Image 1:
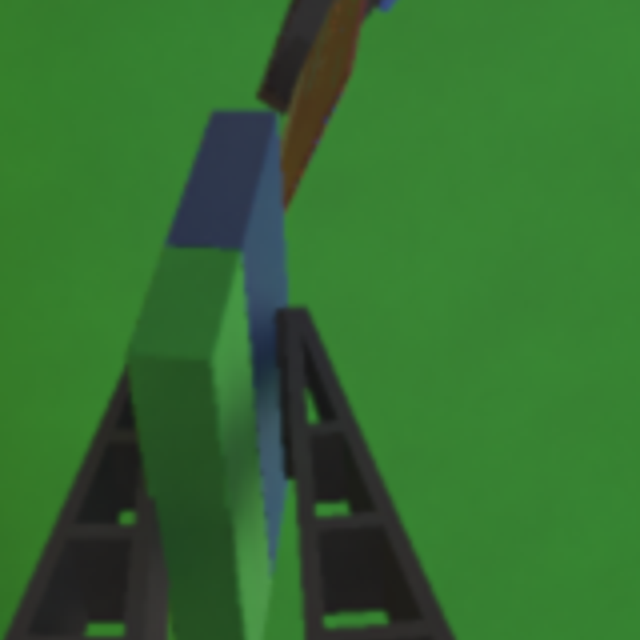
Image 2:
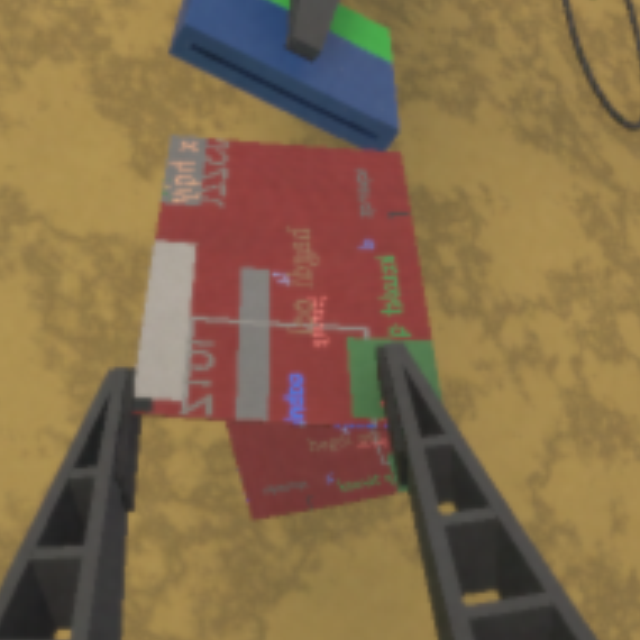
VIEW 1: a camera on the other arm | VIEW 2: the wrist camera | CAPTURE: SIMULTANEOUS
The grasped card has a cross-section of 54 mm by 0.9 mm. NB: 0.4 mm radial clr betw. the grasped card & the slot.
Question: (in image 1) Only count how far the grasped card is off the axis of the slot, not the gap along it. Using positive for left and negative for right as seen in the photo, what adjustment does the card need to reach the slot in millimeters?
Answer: +2.5 mm
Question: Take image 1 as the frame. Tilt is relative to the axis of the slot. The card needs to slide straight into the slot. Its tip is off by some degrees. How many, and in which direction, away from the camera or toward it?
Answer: 2 degrees, away from the camera.
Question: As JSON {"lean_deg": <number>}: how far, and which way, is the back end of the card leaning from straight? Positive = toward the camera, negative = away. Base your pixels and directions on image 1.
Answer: {"lean_deg": 2}
